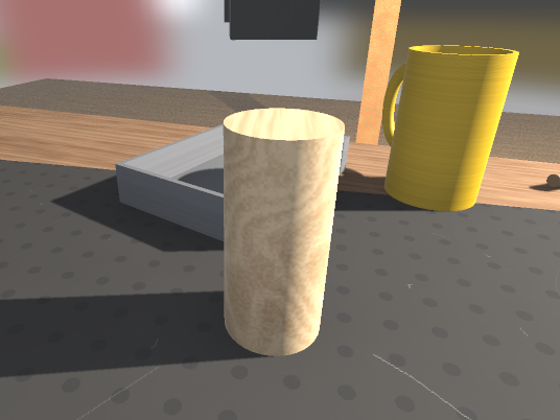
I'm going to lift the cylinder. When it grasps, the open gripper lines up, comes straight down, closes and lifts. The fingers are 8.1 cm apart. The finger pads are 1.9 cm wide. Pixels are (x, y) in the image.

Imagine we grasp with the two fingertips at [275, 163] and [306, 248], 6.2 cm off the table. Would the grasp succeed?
Yes.
